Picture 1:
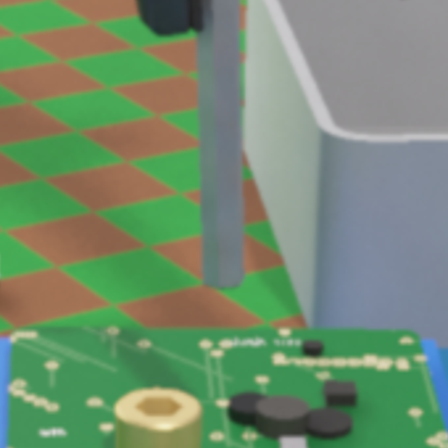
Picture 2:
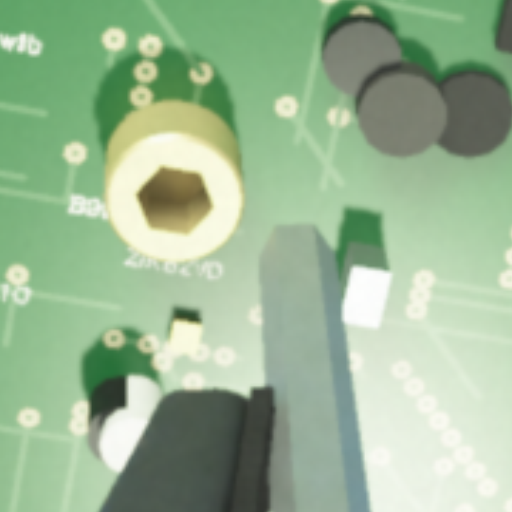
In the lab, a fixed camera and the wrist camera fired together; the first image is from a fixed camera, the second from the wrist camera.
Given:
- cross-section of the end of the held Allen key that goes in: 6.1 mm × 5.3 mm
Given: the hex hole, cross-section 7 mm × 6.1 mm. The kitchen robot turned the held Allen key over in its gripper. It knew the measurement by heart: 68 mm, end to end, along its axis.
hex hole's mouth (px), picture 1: [158, 406]
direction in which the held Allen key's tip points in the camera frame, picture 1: [-0.02, 0.91, 0.42]

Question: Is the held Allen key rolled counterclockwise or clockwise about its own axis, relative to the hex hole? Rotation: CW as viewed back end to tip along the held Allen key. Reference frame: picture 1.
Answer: counterclockwise

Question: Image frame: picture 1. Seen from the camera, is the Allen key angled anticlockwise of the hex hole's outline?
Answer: Yes
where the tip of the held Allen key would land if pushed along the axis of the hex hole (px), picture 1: [221, 393]
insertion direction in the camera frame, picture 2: [-0.15, -0.47, 0.87]
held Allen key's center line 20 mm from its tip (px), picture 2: [304, 340]
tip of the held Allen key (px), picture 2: [296, 254]

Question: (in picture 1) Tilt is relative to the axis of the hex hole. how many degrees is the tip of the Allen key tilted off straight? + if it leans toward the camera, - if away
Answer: +5°
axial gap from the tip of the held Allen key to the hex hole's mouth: 17 mm

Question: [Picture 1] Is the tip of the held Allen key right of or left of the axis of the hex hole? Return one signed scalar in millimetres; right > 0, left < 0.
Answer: +9

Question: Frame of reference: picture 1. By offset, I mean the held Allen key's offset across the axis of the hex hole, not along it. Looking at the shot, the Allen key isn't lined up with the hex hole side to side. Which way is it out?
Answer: Right
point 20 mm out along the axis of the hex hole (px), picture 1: [160, 274]
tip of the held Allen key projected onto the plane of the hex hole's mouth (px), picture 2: [287, 174]
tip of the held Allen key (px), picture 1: [223, 283]

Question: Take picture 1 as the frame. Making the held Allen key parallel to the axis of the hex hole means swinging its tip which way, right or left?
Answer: left

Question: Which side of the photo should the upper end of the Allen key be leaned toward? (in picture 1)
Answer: The right.
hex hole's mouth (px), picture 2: [174, 200]
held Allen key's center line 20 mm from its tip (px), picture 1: [220, 142]

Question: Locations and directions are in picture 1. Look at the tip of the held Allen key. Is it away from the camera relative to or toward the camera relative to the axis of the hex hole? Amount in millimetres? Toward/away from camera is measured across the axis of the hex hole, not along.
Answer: 5 mm away

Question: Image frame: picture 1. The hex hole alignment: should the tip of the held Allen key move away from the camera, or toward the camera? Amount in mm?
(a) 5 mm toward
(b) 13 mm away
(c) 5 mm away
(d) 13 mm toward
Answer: a

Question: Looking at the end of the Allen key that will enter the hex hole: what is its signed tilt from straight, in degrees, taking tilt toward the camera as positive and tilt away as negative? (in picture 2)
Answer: -6°
